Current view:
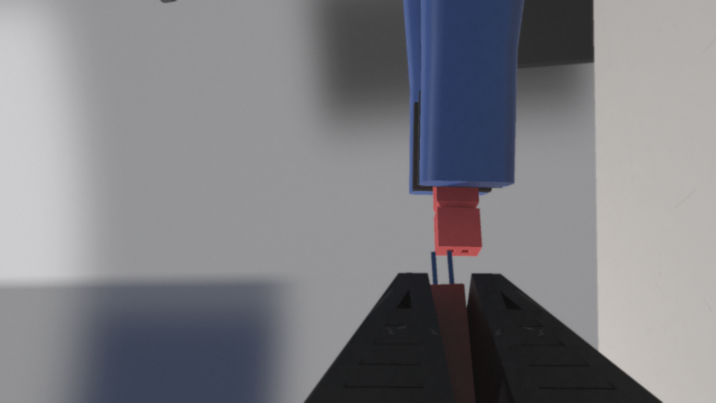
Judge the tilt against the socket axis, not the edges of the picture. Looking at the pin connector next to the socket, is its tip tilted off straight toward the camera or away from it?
Its tip is tilted off away from the camera.

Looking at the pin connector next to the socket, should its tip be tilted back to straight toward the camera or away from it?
Its tip should be tilted back toward the camera.

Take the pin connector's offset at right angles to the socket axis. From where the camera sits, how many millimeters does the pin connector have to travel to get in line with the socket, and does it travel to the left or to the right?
2.8 mm, to the right

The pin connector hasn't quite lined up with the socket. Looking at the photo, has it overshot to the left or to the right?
It has overshot to the left.

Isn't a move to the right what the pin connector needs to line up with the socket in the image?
Yes

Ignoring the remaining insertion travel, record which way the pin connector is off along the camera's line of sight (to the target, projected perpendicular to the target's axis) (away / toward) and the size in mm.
Toward, 7.8 mm

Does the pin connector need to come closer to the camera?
No.

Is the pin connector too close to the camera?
Yes.

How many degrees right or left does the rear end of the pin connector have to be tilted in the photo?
2° left.

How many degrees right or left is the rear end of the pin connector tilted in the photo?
2° right.
